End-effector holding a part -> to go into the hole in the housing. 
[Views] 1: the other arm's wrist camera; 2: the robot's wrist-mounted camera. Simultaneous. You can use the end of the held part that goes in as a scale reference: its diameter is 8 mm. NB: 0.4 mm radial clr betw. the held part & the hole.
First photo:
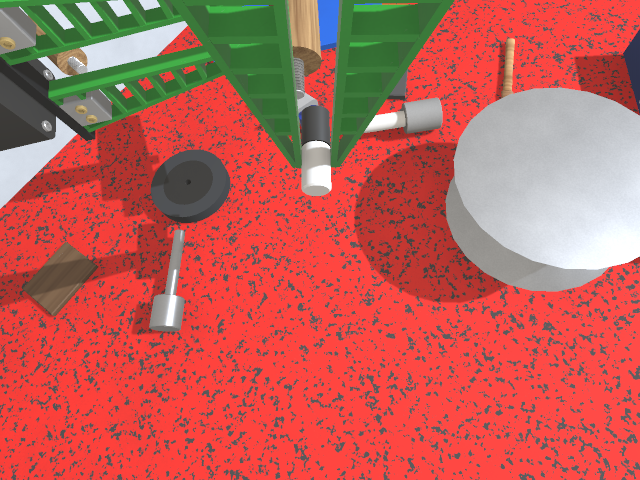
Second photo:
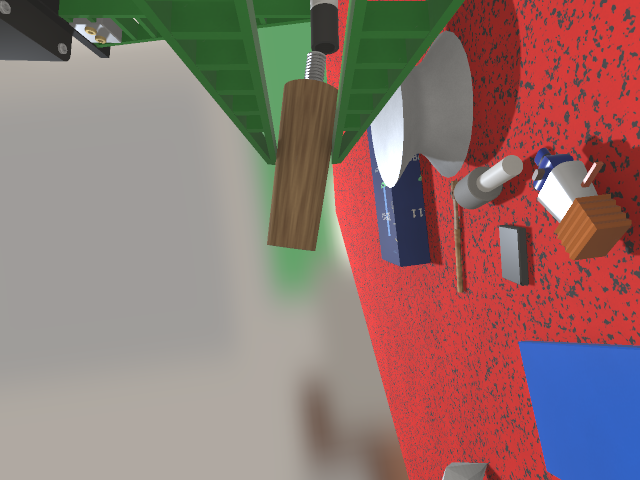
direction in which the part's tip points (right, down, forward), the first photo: [0.03, 0.99, -0.15]
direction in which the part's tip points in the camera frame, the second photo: [0.13, -0.99, 0.05]

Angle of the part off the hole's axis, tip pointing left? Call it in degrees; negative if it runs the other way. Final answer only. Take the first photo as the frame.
-1

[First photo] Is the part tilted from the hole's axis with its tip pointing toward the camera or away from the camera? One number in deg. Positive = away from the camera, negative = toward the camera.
+9

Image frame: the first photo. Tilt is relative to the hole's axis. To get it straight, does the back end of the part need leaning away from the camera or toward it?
Away from the camera

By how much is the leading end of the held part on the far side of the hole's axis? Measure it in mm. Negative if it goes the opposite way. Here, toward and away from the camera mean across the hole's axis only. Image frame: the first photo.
-2.6

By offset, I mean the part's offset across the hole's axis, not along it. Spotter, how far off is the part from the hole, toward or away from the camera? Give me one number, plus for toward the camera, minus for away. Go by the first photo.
+2.6 mm
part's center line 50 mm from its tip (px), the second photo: [300, 178]
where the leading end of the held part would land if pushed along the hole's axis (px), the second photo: [316, 38]
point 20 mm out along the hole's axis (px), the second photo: [326, 95]
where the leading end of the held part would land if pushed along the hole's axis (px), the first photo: [295, 110]
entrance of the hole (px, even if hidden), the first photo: [315, 113]
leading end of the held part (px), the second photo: [317, 55]
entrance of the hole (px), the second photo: [325, 48]
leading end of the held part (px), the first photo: [295, 95]
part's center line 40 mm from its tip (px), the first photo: [293, 8]

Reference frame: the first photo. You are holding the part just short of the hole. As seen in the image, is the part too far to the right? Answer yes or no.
No

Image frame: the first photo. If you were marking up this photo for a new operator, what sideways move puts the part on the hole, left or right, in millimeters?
Right, 8.3 mm
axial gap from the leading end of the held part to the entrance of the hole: 7.1 mm
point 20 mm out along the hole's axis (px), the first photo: [314, 73]

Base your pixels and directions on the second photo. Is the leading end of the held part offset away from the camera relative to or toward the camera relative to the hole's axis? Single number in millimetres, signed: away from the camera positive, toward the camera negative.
-8.0

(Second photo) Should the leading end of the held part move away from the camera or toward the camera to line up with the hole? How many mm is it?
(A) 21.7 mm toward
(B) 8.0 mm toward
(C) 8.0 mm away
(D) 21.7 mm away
C
